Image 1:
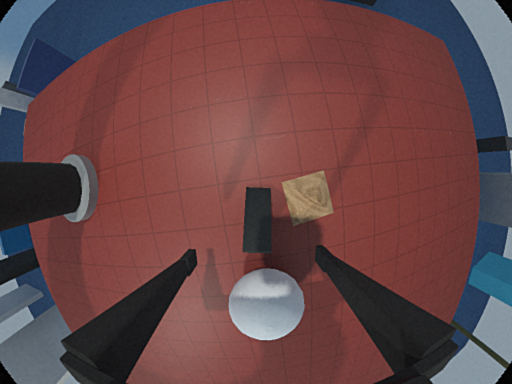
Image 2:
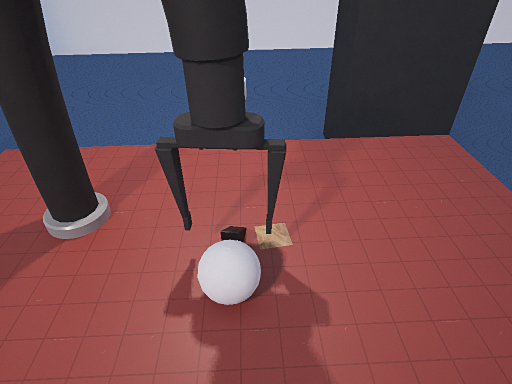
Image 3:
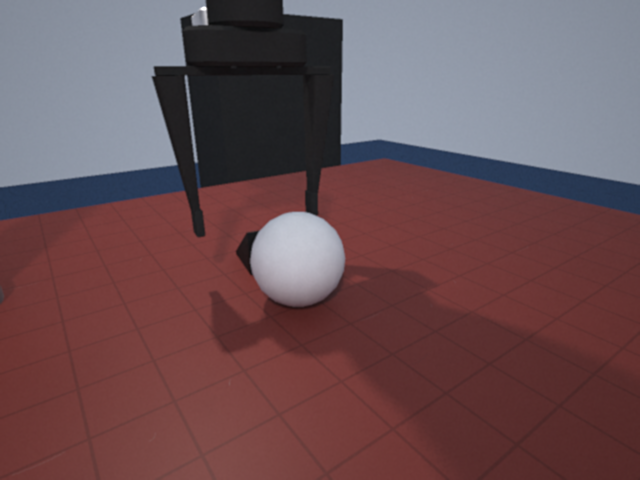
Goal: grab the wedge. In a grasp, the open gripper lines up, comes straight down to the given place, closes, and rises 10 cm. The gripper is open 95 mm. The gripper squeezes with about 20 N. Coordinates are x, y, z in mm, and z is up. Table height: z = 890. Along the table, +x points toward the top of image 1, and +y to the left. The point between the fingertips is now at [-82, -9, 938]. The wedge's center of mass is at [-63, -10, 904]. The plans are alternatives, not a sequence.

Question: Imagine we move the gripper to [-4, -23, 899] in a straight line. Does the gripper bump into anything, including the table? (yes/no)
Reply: no

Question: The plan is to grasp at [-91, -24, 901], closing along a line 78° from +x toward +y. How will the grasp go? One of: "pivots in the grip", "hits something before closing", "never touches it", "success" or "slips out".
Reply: slips out

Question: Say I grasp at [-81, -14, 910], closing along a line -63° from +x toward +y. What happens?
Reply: It slips out as the fingers close.
